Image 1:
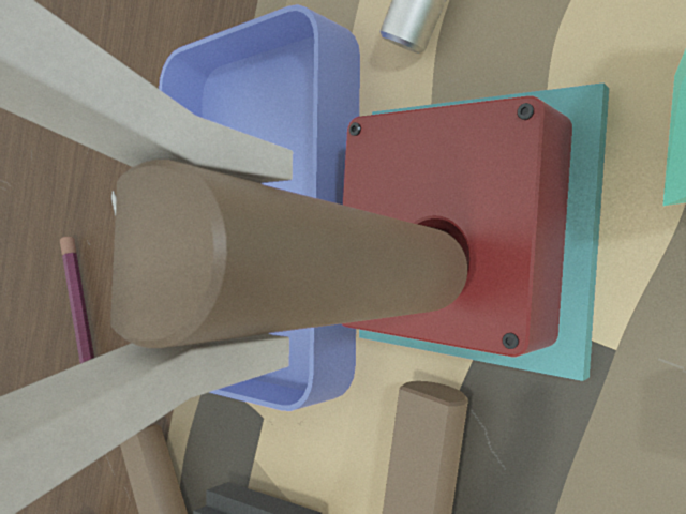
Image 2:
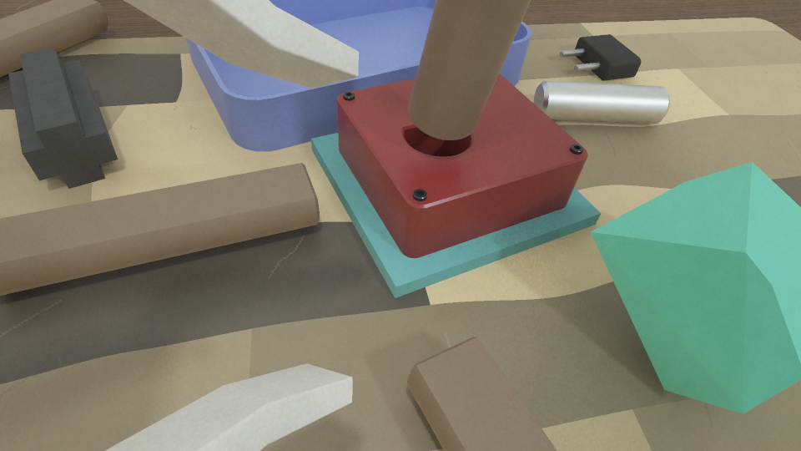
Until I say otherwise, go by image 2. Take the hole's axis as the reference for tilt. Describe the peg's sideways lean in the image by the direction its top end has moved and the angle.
Right, 8°
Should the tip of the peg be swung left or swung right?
It should be swung right.
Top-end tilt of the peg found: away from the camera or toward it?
The top end is tilted 8° toward the camera.
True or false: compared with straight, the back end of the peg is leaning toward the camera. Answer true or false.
true
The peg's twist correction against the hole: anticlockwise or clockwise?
The twist correction is clockwise.
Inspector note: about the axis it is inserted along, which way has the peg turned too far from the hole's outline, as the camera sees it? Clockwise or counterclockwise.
counterclockwise
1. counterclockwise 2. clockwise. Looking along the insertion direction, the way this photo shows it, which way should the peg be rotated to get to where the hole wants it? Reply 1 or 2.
2
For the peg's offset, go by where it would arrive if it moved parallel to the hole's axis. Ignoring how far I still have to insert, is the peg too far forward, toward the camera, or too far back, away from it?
It's too far forward.
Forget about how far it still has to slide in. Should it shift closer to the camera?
No
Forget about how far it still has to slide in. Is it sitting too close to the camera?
Yes
